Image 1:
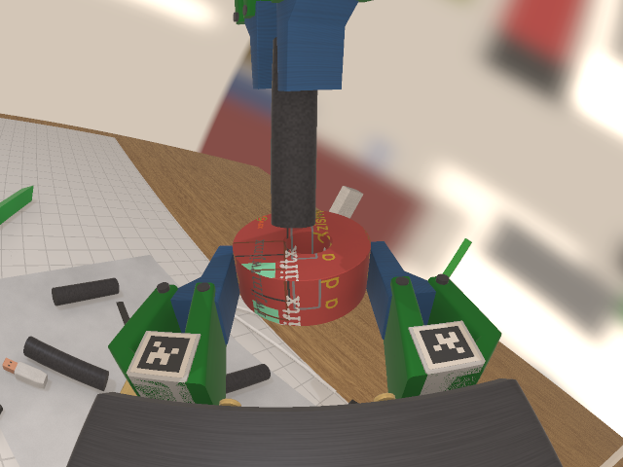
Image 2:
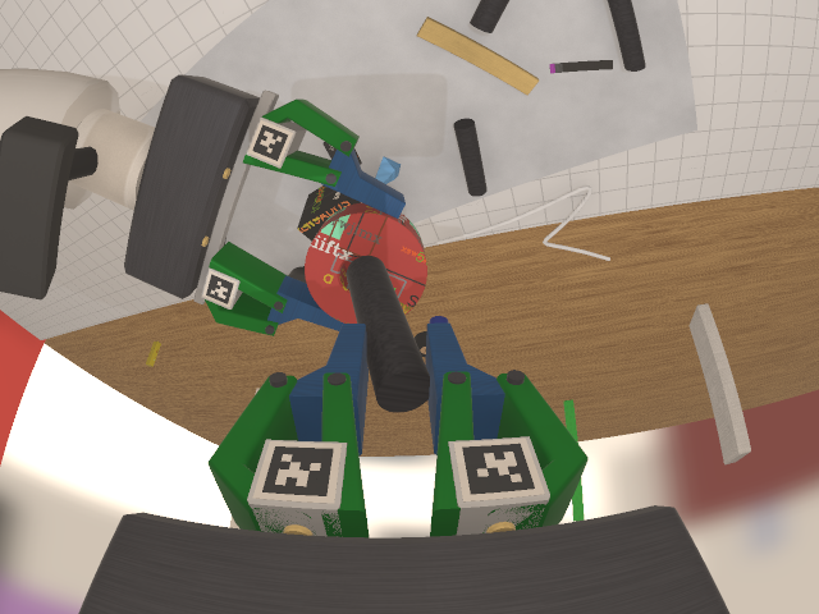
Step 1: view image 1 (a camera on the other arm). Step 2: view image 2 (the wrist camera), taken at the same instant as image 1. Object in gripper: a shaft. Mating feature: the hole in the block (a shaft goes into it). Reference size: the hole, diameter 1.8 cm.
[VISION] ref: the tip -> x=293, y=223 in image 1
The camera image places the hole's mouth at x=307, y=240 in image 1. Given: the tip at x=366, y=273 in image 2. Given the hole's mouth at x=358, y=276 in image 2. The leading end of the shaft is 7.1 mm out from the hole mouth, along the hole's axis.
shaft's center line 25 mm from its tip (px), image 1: x=293, y=158
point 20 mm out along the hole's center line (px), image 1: x=307, y=193
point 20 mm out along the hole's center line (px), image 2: x=355, y=294
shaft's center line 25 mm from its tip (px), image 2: x=376, y=305
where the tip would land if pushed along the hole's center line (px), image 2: x=367, y=267
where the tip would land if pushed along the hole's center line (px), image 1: x=294, y=238

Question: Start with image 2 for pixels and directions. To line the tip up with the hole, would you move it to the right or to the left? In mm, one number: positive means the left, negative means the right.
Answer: 2.9

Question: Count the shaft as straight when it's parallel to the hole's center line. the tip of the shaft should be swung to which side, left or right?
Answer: right

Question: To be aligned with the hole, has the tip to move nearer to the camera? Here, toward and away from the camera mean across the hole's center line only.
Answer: no

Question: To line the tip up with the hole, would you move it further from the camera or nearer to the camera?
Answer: further

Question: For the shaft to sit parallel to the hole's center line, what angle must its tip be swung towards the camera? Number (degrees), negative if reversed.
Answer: -5
